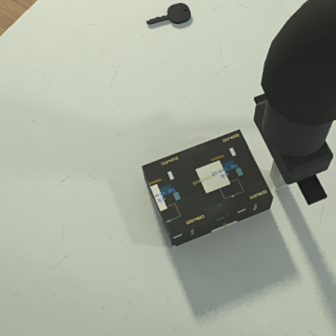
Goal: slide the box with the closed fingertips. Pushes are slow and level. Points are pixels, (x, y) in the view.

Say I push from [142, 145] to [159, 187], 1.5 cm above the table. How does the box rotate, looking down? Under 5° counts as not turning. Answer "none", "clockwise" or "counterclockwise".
counterclockwise
